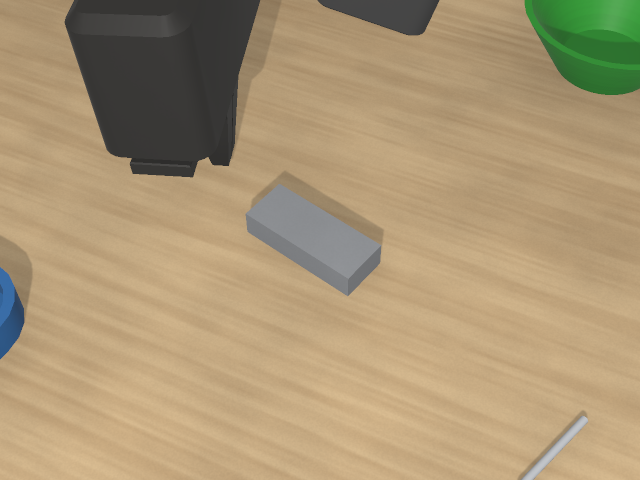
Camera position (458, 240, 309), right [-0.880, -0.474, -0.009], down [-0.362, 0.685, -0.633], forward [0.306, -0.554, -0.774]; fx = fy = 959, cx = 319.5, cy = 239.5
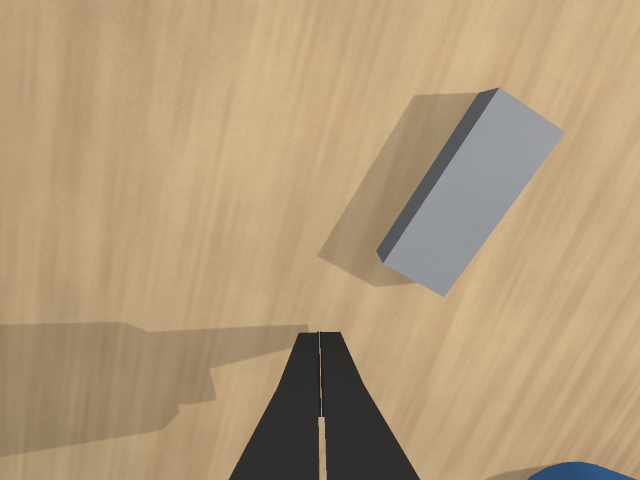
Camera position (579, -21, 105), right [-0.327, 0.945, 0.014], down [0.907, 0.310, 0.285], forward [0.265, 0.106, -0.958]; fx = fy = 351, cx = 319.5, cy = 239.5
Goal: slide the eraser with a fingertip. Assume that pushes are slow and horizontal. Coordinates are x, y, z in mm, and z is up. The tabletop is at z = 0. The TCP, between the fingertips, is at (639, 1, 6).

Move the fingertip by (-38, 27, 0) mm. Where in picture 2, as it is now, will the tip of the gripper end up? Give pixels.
(445, 260)

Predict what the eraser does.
It slides, and turns counterclockwise by about 20° (seen from above).

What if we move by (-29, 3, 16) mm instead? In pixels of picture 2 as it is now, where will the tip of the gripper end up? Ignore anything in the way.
(366, 285)
